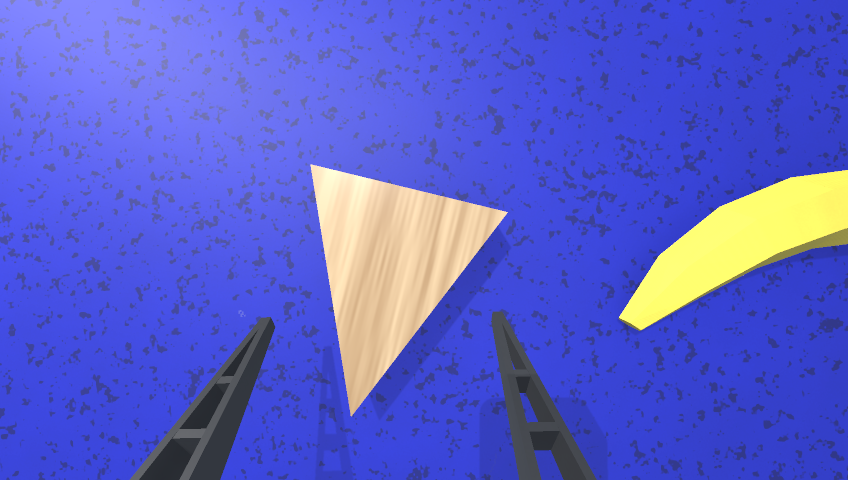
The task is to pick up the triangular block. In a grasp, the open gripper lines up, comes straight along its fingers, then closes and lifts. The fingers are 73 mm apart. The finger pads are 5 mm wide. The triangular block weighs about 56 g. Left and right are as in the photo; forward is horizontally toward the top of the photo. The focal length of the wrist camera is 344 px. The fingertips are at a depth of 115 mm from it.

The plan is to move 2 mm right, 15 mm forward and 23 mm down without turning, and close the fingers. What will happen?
It's held firmly, and lifts cleanly.

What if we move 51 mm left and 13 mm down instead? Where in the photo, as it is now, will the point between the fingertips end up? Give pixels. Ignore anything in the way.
[251, 312]
